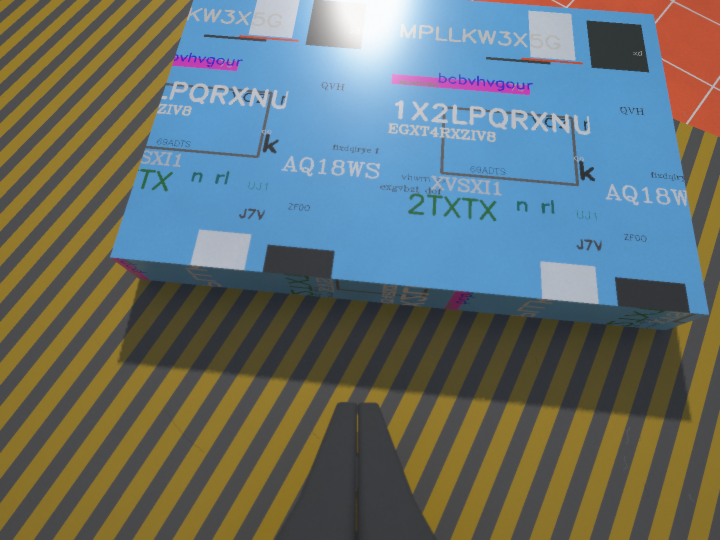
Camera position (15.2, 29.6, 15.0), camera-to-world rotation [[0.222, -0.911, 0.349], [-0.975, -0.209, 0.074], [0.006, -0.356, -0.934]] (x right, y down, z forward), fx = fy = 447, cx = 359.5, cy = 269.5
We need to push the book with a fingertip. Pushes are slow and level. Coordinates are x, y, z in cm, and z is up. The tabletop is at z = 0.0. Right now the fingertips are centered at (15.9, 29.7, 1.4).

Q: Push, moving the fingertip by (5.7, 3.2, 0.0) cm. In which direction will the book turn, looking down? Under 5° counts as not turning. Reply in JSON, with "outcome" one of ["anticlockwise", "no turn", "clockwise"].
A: {"outcome": "clockwise"}

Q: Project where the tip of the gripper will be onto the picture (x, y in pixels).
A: (303, 217)

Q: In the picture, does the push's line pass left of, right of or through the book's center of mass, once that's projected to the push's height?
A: Left of it
